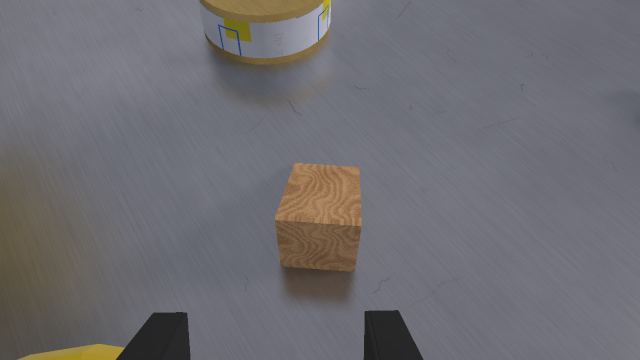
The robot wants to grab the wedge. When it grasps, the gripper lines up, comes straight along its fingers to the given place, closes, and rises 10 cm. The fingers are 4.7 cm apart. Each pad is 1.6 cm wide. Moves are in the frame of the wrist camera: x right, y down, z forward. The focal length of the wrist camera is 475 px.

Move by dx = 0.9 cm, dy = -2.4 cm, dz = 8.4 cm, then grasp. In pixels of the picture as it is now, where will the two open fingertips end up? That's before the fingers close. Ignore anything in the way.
[260, 222] and [366, 222]

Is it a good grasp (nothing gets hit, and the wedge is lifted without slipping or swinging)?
Yes

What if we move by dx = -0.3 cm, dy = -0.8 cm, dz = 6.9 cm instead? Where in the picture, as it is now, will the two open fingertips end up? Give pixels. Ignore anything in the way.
[228, 263] and [341, 262]

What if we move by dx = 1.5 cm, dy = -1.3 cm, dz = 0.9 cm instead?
[251, 283] and [414, 282]

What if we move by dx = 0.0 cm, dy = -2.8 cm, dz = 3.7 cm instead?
[218, 223] and [354, 222]

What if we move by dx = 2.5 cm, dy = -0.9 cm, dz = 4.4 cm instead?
[291, 273] and [421, 272]

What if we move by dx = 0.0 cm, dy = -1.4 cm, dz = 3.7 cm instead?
[218, 264] and [354, 263]

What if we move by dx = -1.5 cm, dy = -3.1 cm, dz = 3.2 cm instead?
[171, 214] and [311, 213]
